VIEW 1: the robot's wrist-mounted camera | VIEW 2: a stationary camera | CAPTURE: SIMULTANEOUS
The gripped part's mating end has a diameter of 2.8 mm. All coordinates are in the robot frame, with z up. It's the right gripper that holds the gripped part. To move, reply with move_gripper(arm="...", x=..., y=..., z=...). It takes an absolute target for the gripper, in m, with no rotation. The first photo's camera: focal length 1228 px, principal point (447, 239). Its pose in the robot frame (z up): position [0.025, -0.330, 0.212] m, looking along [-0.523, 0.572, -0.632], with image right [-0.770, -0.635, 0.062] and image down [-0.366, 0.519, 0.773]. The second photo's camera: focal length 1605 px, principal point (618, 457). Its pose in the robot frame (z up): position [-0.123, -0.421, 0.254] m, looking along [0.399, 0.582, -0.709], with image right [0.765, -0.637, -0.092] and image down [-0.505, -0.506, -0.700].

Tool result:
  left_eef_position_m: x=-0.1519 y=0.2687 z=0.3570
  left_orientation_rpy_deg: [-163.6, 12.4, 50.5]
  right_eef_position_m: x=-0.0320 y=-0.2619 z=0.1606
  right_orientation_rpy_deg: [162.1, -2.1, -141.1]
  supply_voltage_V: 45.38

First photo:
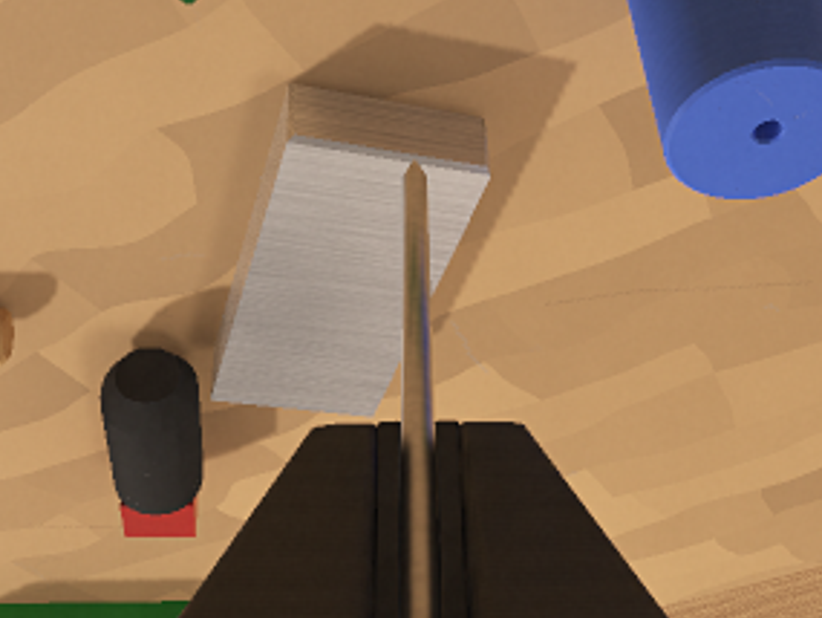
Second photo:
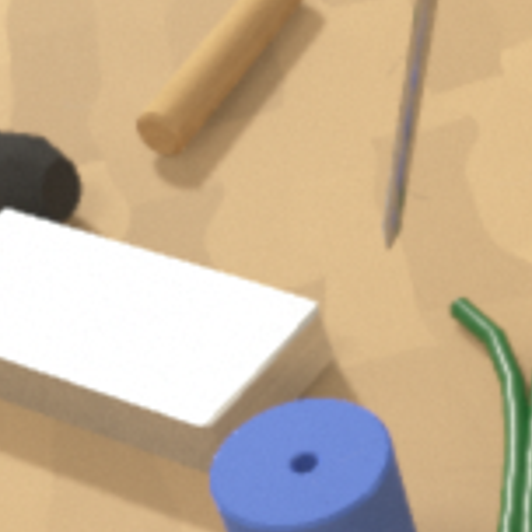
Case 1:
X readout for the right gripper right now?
-0.0320 m

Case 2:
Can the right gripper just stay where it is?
move_gripper(arm="right", x=-0.0320, y=-0.2619, z=0.1606)
